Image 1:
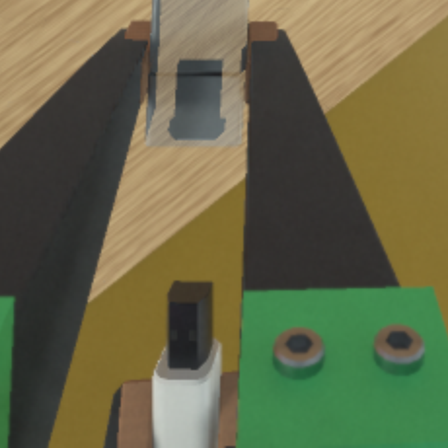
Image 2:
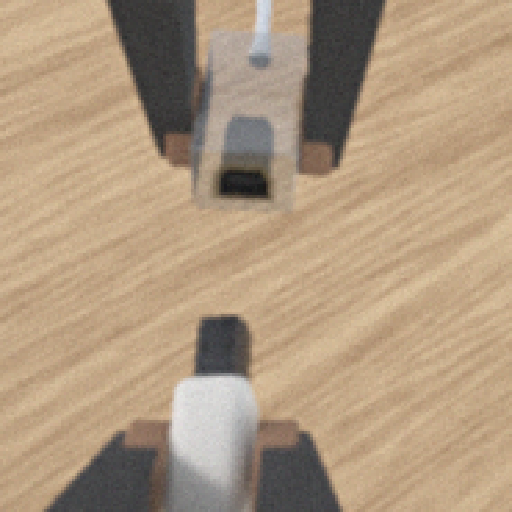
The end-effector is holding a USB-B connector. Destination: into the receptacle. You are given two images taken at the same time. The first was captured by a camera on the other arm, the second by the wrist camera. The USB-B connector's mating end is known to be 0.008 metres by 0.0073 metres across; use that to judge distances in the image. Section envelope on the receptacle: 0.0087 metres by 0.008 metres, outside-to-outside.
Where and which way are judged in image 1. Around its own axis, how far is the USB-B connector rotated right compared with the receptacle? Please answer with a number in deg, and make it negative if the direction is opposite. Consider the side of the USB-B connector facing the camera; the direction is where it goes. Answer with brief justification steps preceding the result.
Across its tip, its midline runs from (168, 291) to (208, 292)
Matched to the receptacle, that would run from (167, 293) to (209, 290)
So it's rolled about 10° left
Answer: -10

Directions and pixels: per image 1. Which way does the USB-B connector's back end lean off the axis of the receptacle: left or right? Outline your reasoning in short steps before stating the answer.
Tip at (188, 291)
20 mm back along its center line: (187, 400)
If it were straight, that would be at (183, 399)
The difference has a component of 5.1 px right
At about 5.35 px/mm, that's 5.1 / 5.35 = 1.0 mm
Its back end leans asin(1.0 / 20) = 3° that way, so its tip points left
Answer: right

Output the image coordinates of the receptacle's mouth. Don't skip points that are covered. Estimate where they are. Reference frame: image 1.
(196, 128)

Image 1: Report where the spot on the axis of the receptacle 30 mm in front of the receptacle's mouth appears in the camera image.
(188, 284)

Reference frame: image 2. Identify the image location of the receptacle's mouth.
(243, 182)

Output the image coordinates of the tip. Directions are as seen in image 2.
(223, 327)

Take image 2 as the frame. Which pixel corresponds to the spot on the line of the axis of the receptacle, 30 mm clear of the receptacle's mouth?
(222, 334)

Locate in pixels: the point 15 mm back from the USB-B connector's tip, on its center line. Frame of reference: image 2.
(216, 415)

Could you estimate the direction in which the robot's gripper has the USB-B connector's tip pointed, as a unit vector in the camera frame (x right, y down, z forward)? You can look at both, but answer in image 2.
[-0.06, -0.71, 0.70]

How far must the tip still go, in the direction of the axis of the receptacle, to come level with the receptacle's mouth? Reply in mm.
30.0 mm

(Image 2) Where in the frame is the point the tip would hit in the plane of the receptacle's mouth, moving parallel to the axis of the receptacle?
(244, 175)

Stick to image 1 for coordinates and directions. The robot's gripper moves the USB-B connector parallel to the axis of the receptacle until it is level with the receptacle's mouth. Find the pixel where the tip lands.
(196, 133)

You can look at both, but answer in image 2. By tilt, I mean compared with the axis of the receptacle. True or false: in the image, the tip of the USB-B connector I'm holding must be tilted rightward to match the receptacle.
True

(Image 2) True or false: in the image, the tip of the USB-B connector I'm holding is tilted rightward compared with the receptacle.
False
